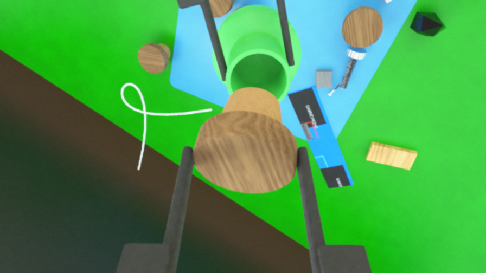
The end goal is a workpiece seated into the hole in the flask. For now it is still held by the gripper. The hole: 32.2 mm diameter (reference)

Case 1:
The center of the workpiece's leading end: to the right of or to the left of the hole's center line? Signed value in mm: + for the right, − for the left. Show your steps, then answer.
Leading end at [253, 107], hole at [258, 81]
Gap along the axis ≈ 27.7 mm
Pushed straight in, it lands at [252, 85]
Its miss has a component of 5.8 px to the left
Scale that way ≈ 1.76 px/mm
Offset = 5.8 / 1.76 = 3.3 mm
Answer: -3.3

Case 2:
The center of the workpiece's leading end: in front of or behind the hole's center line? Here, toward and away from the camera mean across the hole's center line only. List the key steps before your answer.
Leading end at [253, 107], hole at [258, 81]
Gap along the axis ≈ 27.7 mm
Pushed straight in, it lands at [252, 85]
Its miss has a component of 3.7 px away from the viewer
Scale that way ≈ 1.64 px/mm
Offset = 3.7 / 1.64 = 2.3 mm
Answer: behind

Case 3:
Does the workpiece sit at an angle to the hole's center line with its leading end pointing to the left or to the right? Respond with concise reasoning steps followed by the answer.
Leading end at [253, 107]
30 mm back along its center line: [245, 156]
If it were straight, that would be at [254, 139]
The difference has a component of 11.0 px to the left
At about 2.33 px/mm, that's 11.0 / 2.33 = 4.7 mm
Its back end leans asin(4.7 / 30) = 9° that way, so its leading end points to the right
Answer: right

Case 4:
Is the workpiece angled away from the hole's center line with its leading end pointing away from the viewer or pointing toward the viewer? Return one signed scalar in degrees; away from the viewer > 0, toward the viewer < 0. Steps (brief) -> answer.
If it were straight, the workpiece would be seen about 27° from end-on
It's seen about 46° from end-on
Its back end leans 46 - 27 = 19° away from the viewer, so its leading end points toward the viewer
Answer: -19

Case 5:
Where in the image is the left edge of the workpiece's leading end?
[227, 105]

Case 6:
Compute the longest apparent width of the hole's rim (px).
57

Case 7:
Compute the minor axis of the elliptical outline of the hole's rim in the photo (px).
53

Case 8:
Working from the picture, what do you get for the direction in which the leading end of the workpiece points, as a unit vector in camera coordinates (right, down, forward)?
[0.14, -0.77, 0.62]

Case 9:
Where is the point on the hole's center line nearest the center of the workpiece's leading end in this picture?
[260, 102]
